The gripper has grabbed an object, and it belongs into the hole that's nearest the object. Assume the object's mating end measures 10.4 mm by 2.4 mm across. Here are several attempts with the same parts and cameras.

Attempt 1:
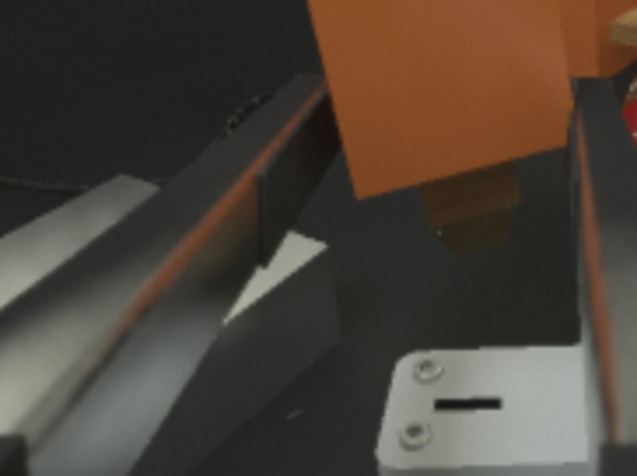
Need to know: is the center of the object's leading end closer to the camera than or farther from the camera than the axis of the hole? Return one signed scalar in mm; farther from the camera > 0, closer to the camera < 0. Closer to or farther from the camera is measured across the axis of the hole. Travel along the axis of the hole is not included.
-2.9

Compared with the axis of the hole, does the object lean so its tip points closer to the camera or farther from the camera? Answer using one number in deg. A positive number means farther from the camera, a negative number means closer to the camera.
-1.2
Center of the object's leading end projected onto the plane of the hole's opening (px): [493, 414]
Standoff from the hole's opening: 29.9 mm

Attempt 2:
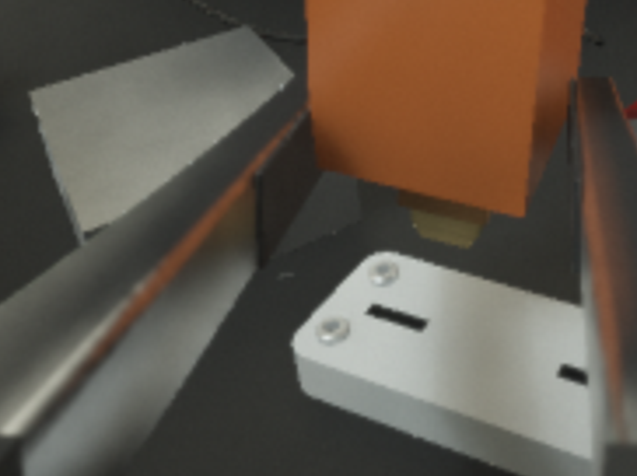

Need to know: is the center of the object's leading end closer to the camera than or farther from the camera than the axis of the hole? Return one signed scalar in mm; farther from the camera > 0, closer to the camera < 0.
-4.0

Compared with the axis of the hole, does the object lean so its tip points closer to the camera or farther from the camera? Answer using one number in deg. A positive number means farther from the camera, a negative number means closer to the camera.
4.9
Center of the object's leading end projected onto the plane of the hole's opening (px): [456, 324]
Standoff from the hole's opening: 16.2 mm

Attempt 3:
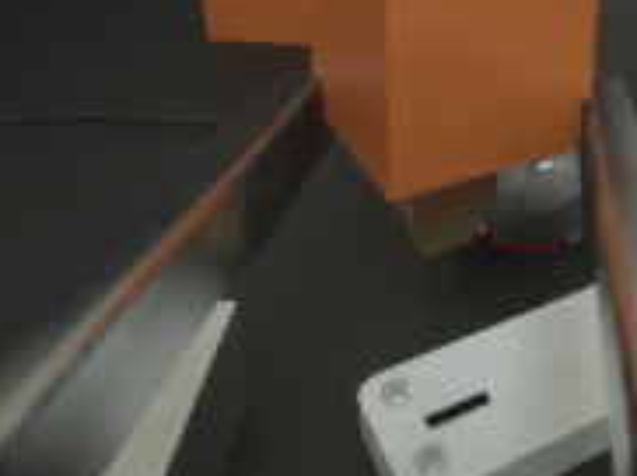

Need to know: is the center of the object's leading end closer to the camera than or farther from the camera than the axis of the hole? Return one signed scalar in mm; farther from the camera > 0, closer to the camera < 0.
2.5

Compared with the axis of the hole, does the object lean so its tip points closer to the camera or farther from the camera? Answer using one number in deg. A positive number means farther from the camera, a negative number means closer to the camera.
-5.5
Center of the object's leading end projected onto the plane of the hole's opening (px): [451, 397]
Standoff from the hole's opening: 30.1 mm

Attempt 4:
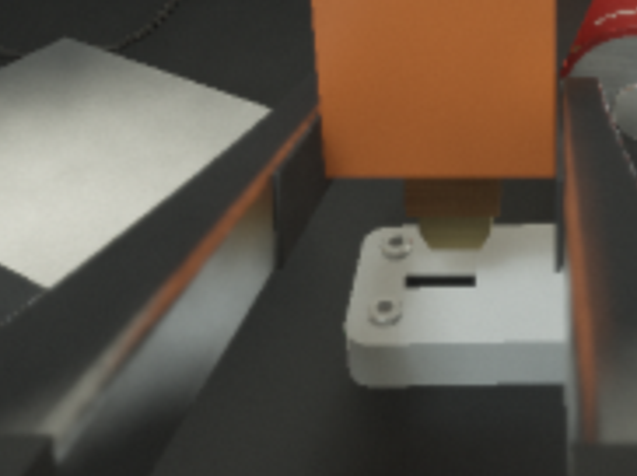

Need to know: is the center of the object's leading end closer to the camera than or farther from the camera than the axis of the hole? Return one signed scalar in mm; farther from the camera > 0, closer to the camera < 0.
-2.1

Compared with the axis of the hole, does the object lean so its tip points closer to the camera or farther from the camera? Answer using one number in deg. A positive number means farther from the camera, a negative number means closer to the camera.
-6.0
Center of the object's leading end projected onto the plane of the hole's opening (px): [457, 289]
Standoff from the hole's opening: 8.0 mm

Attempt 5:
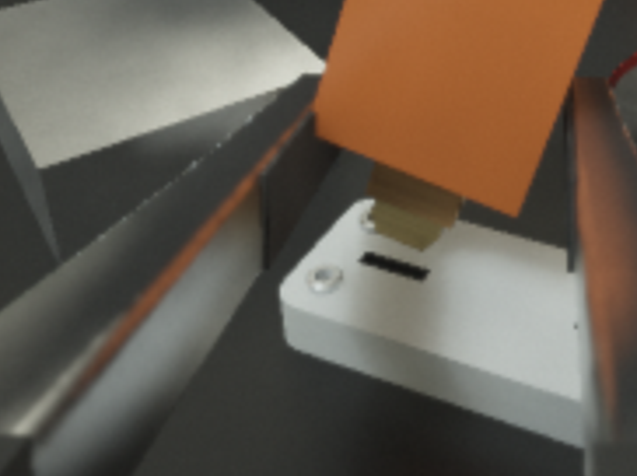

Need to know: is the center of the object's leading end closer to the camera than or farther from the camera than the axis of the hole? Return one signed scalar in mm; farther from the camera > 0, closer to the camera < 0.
2.1

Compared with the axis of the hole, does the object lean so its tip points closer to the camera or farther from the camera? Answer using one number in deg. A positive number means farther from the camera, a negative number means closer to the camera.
-1.4
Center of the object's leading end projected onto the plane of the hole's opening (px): [401, 255]
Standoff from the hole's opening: 3.0 mm

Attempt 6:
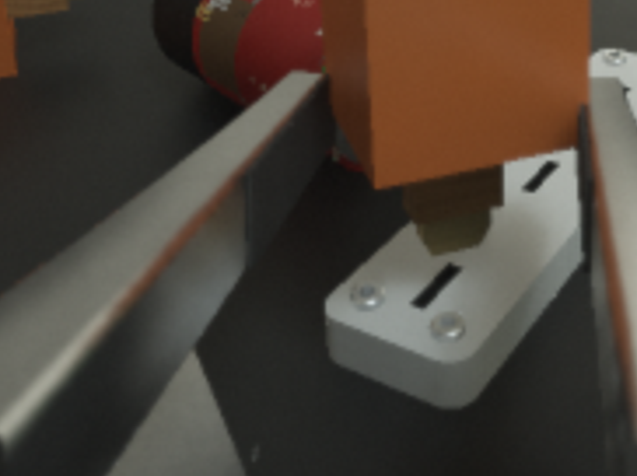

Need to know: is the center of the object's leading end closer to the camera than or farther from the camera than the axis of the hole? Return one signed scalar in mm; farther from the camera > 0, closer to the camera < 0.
-2.0

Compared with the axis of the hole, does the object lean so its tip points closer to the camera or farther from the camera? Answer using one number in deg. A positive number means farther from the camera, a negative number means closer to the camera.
-4.5
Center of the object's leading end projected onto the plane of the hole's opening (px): [456, 293]
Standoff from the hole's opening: 7.8 mm

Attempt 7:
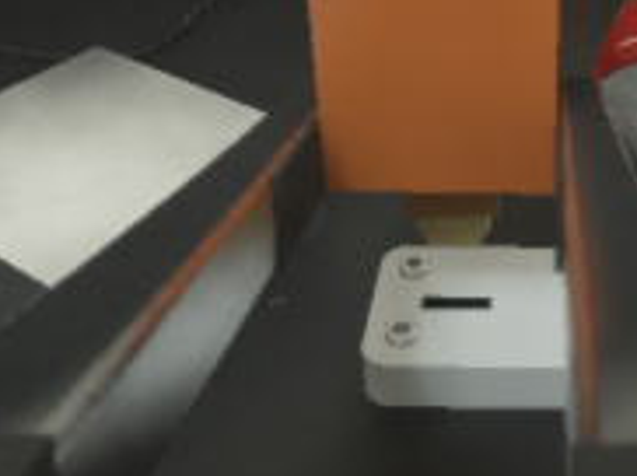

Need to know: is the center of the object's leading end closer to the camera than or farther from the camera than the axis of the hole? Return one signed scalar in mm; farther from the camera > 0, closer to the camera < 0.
0.0

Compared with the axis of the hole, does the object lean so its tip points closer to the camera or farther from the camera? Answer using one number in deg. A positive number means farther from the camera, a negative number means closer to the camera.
0.0
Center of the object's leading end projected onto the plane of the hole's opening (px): [456, 303]
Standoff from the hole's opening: 11.9 mm

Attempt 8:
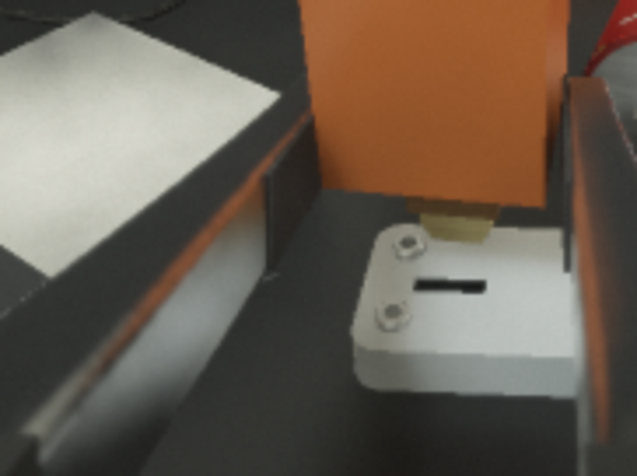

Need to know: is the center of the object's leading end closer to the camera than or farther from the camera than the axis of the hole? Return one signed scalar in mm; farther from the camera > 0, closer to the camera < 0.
3.1

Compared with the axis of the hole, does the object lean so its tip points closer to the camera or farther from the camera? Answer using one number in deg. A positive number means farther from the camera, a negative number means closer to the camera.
0.0
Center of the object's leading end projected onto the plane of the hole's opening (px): [459, 269]
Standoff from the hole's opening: 6.3 mm
